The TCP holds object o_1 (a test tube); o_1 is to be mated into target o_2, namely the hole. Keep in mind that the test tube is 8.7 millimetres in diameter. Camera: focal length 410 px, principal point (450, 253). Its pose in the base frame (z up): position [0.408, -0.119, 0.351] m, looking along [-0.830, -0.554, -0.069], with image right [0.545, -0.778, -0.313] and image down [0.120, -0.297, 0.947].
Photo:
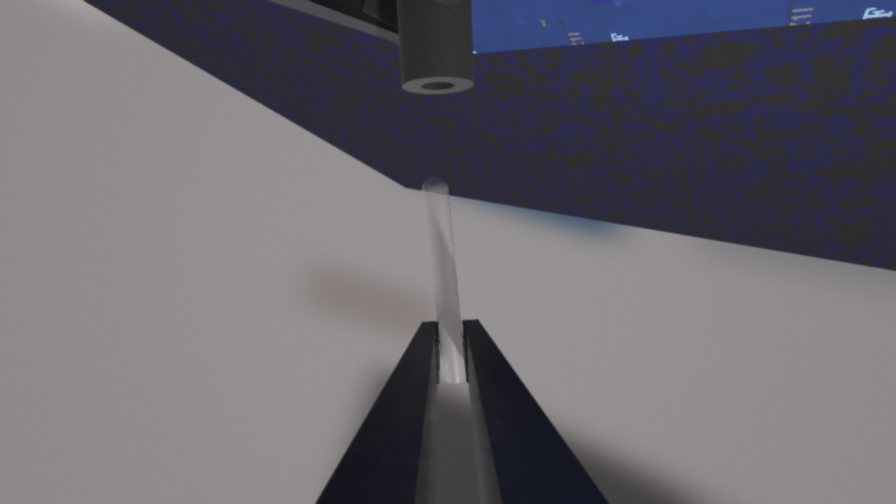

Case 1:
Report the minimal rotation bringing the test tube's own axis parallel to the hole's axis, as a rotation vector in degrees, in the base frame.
[-6, 3, 1]
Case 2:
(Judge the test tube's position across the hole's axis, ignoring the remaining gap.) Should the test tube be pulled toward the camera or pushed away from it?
pulled
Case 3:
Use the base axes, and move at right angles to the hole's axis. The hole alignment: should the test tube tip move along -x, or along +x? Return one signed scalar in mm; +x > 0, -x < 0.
4.4
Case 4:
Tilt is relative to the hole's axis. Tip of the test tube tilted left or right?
Left
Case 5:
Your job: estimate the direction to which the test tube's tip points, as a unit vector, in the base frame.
[0.06, 0.51, -0.86]
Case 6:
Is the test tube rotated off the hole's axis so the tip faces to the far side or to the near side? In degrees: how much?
Near side, 6°
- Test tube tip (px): (434, 177)
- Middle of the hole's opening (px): (437, 86)
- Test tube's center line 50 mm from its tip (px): (448, 313)
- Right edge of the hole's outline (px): (454, 85)
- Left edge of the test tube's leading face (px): (428, 177)
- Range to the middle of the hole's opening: 14.0 cm
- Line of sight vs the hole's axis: 78°
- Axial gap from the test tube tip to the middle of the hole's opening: 28.0 mm
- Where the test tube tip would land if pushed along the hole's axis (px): (429, 89)
